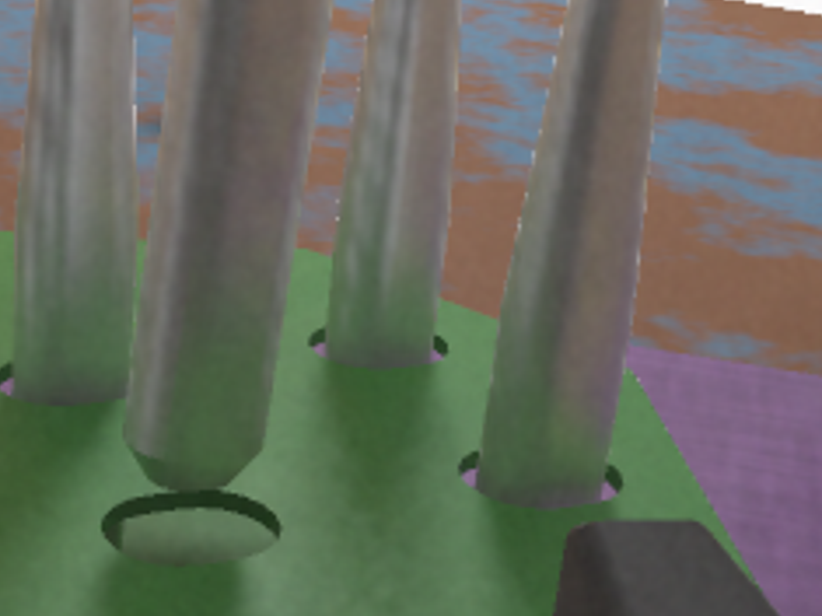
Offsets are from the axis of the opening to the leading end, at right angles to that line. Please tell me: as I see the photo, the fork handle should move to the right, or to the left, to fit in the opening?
To the right
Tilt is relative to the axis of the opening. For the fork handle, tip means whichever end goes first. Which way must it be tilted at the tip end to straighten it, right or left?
right
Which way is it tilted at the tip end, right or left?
left
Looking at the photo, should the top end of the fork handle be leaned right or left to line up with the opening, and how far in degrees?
Left, 4°
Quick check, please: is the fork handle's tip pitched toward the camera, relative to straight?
Yes
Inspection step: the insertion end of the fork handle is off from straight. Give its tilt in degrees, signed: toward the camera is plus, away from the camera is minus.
4°
